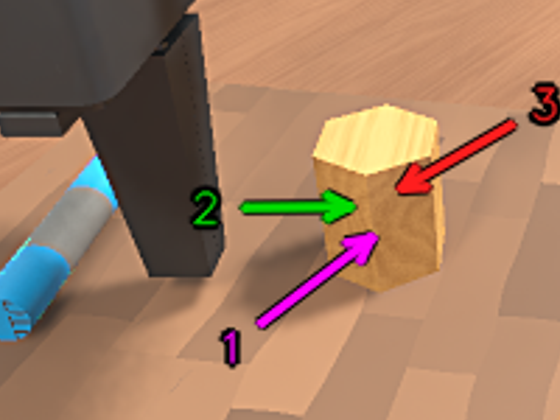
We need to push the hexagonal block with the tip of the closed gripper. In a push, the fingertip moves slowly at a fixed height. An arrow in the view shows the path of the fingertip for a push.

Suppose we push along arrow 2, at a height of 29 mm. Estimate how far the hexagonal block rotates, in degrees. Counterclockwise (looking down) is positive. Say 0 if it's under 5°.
22
